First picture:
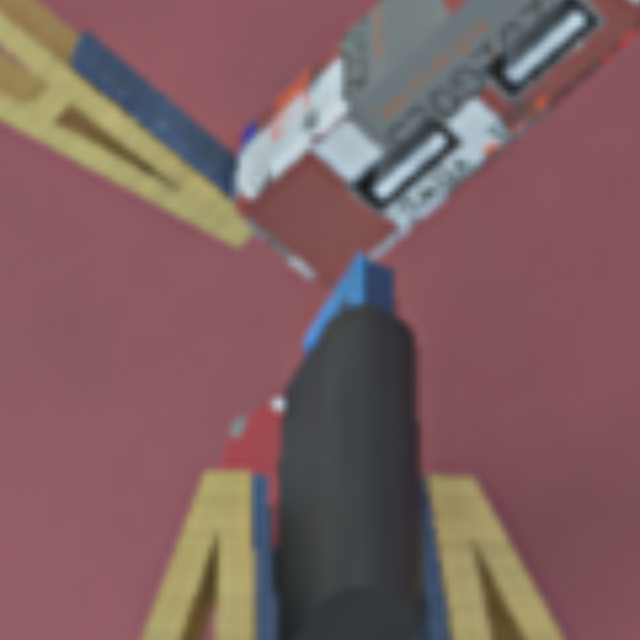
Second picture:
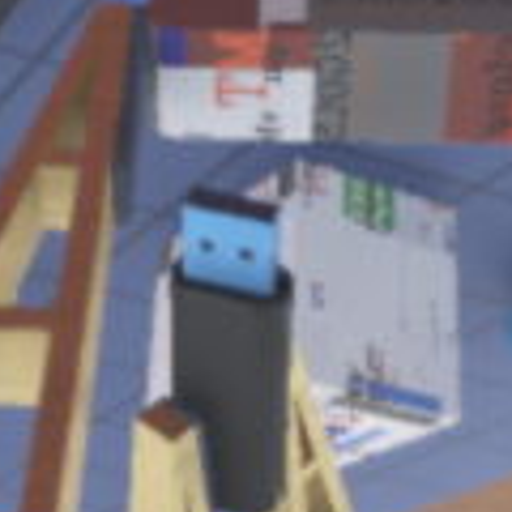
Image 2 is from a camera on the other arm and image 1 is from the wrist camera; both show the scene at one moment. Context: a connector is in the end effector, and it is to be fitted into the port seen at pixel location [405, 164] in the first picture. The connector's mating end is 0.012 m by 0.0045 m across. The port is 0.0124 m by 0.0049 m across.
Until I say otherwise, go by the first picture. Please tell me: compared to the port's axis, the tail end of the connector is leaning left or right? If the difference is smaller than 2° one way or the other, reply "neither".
neither
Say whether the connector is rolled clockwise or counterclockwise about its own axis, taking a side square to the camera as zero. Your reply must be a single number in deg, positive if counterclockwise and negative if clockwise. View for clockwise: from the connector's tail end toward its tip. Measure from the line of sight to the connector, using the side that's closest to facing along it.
-27
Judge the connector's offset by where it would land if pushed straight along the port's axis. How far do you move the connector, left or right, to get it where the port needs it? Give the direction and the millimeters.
5.9 mm right
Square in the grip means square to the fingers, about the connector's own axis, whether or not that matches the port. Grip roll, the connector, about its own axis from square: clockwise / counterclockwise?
Clockwise
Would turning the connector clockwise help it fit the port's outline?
Yes.
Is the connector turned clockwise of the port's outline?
No.
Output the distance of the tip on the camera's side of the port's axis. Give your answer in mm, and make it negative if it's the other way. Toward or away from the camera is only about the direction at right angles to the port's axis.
-6.5
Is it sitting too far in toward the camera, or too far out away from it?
Too far out away from it
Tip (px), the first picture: (349, 304)
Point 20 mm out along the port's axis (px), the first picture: (407, 259)
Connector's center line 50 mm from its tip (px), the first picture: (345, 625)
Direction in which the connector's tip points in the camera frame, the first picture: [0.06, -0.61, 0.79]
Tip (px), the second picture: (232, 204)
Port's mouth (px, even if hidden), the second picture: (305, 93)
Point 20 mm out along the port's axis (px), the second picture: (300, 219)
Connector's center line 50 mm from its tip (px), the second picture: (230, 471)
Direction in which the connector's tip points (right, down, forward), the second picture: [0.01, -0.85, -0.52]
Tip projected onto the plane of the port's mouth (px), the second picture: (233, 89)
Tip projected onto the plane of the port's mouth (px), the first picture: (351, 216)
